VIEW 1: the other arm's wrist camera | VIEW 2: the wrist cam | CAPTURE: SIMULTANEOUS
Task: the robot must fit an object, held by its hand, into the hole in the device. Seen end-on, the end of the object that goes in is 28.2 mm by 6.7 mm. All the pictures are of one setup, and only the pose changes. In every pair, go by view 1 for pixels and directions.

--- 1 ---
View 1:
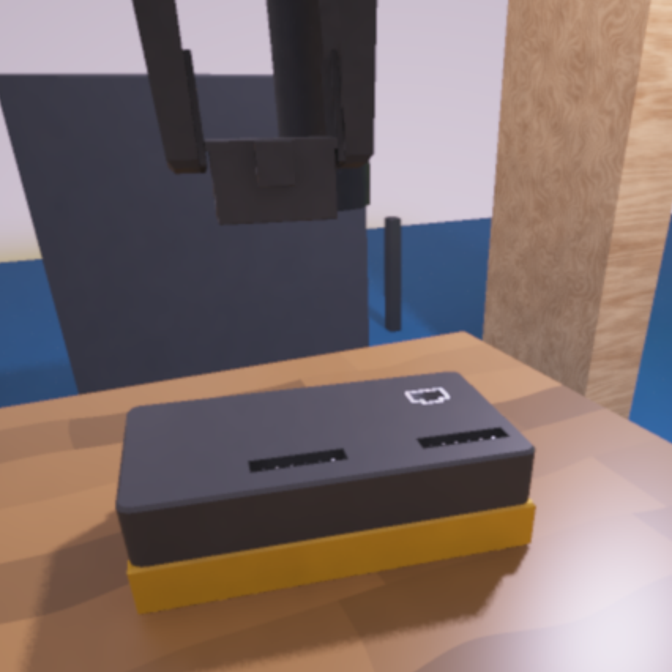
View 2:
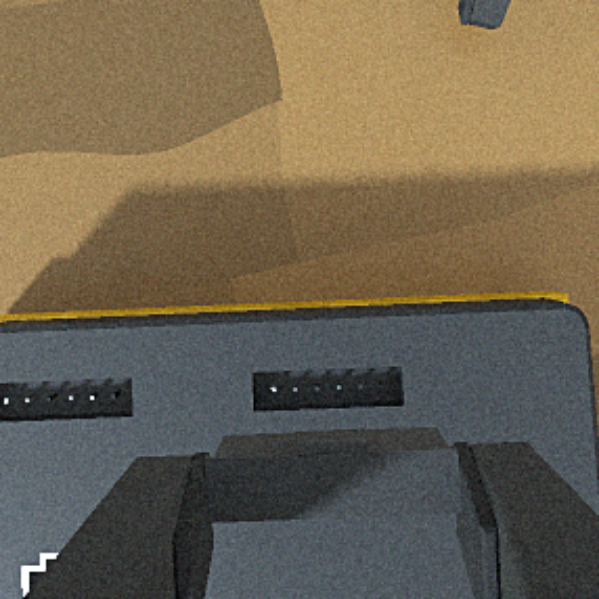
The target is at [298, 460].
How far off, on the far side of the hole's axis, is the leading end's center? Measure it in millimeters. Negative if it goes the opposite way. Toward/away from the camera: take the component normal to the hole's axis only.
0
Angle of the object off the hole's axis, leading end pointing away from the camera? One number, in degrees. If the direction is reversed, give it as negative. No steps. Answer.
0
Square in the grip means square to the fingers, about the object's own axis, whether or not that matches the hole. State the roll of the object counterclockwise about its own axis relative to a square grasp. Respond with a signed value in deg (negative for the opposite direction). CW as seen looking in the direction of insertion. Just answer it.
0
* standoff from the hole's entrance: 66 mm

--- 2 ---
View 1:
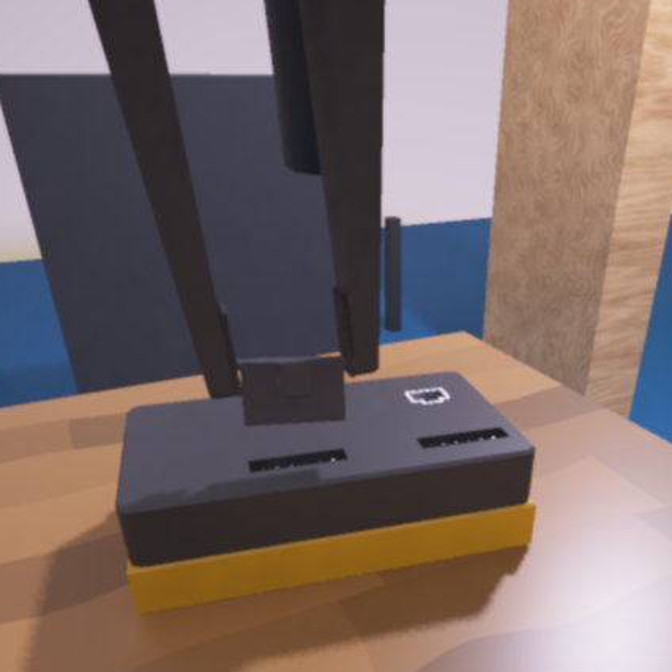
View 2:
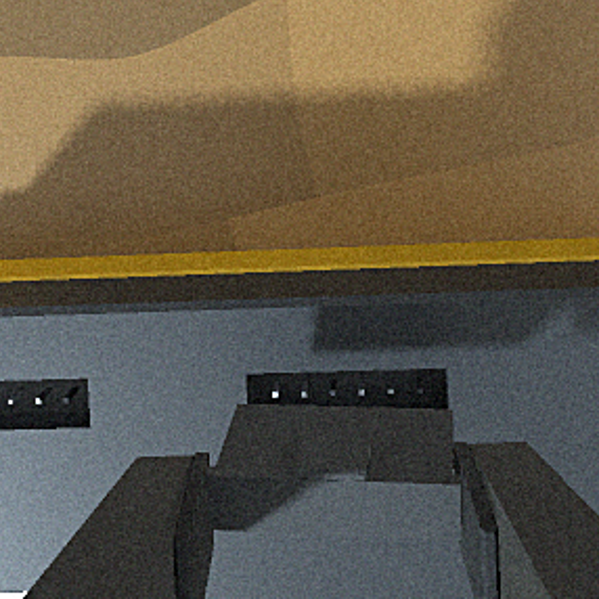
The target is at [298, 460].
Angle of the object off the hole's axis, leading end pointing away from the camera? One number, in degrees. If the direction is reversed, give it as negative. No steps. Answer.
-11
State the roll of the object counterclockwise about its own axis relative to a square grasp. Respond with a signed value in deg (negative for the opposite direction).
0
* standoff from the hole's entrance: 13 mm

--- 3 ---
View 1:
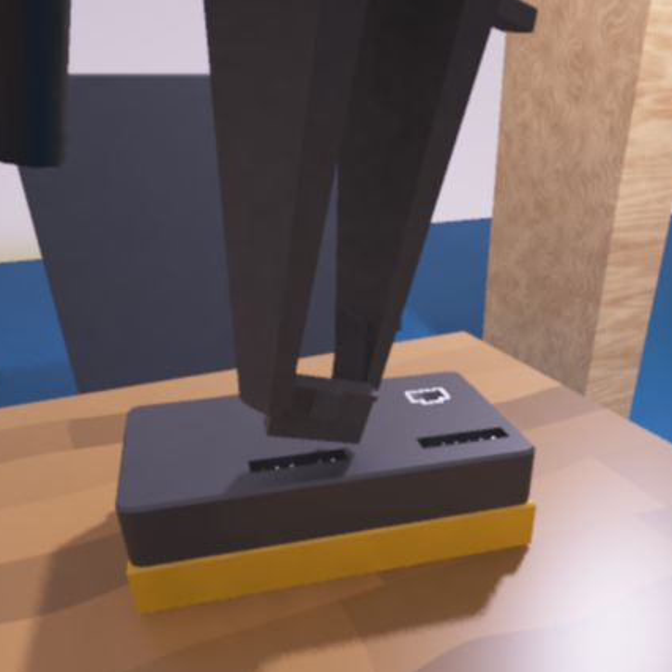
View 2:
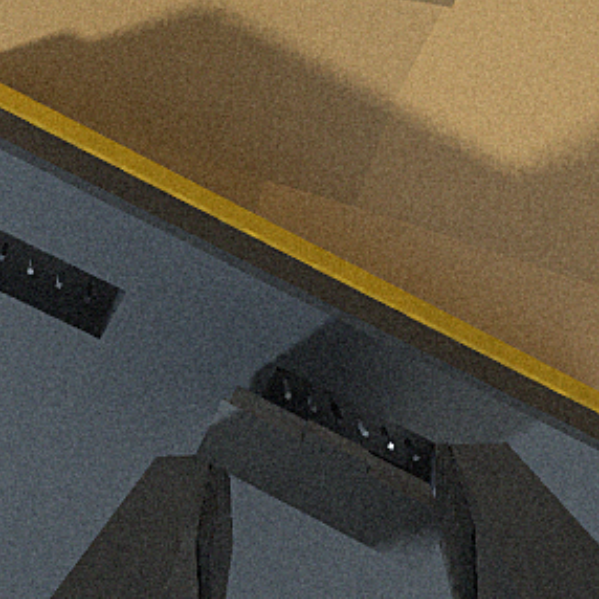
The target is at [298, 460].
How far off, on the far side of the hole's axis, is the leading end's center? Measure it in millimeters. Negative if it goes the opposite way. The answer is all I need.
4
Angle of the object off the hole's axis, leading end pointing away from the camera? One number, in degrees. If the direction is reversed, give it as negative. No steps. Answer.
7
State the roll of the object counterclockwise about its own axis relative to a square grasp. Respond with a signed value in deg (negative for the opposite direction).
-29
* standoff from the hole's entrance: 6 mm

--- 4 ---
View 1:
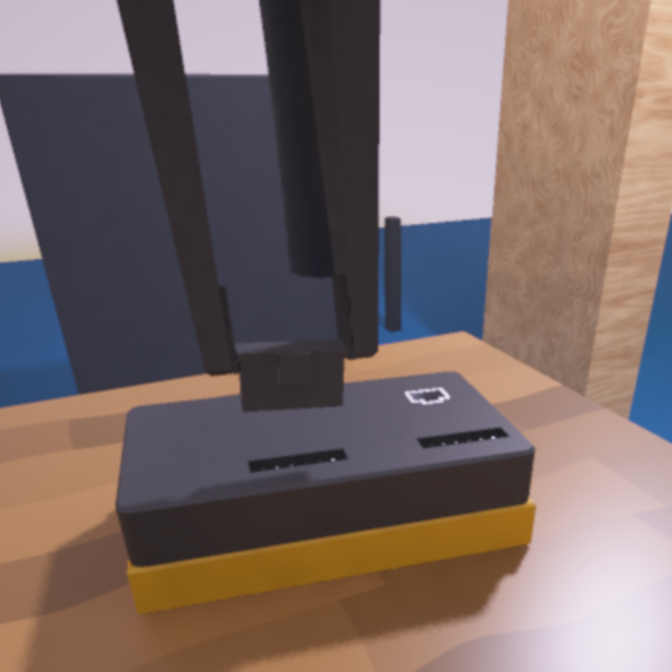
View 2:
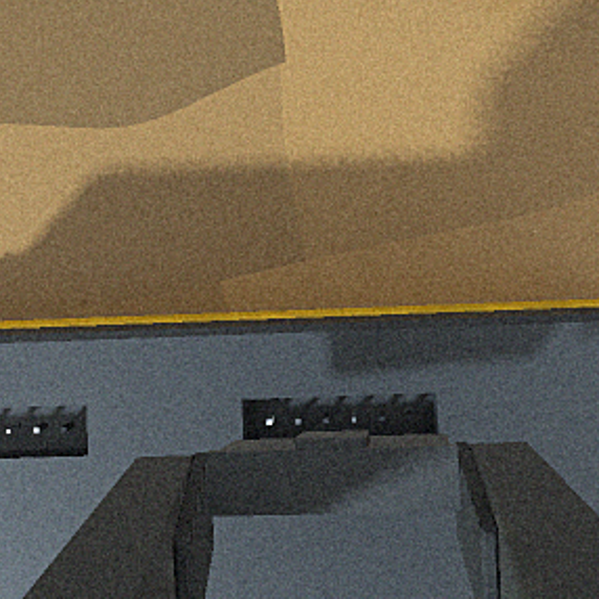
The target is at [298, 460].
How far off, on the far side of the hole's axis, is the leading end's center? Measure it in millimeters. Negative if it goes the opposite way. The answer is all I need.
3
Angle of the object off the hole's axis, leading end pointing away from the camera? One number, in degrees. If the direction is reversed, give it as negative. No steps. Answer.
3
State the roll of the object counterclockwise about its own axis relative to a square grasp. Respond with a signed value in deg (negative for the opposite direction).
0
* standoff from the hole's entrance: 17 mm

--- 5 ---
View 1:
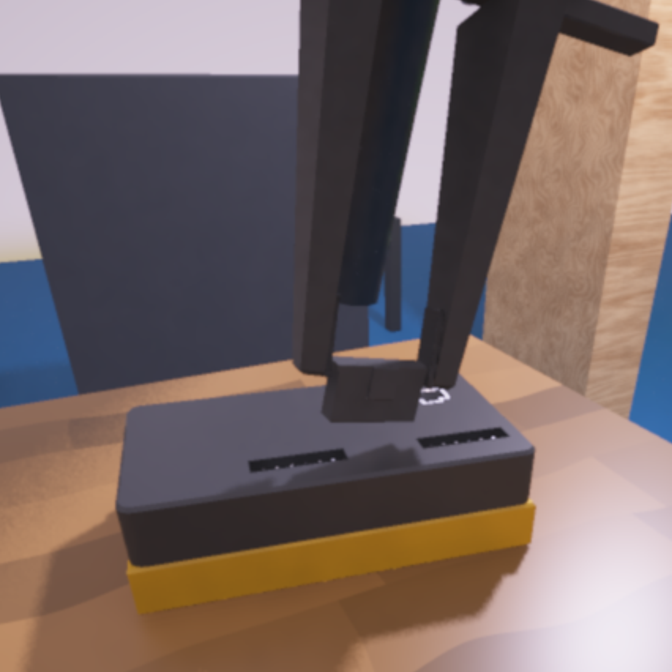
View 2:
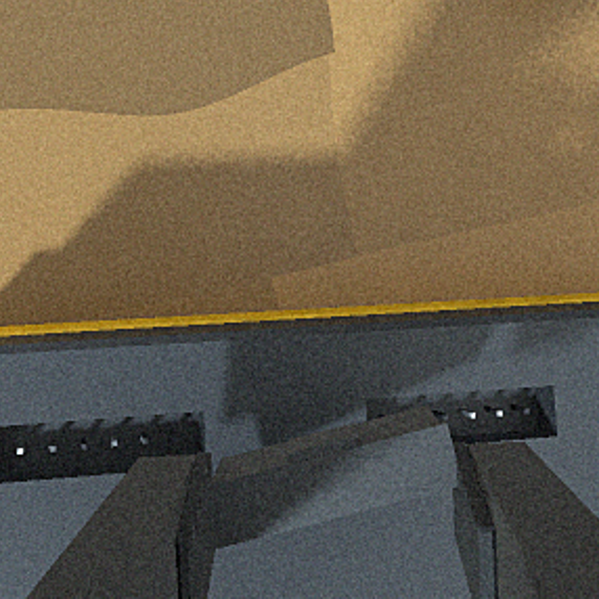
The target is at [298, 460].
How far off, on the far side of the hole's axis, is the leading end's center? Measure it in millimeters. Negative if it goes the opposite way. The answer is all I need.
6
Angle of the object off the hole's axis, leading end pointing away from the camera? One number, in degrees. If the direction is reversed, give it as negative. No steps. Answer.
-3
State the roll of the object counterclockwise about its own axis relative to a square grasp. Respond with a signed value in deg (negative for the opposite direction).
12
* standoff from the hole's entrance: 10 mm

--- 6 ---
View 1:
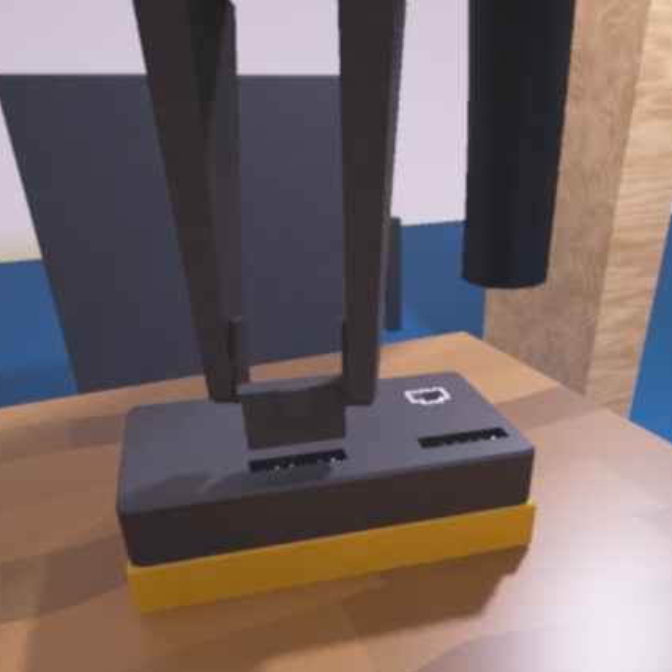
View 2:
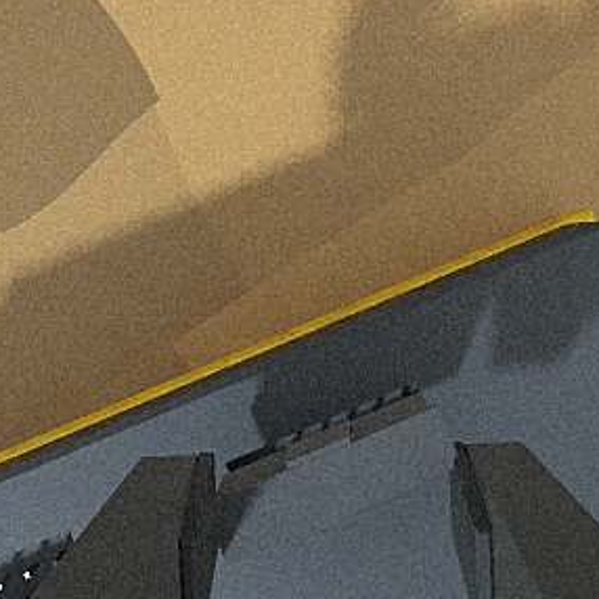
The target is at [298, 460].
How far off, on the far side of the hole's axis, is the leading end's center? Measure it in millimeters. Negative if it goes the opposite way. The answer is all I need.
0
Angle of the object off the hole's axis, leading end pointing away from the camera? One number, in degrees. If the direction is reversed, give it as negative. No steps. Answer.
0
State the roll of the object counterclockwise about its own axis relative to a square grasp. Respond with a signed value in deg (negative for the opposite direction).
20
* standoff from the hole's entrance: 7 mm
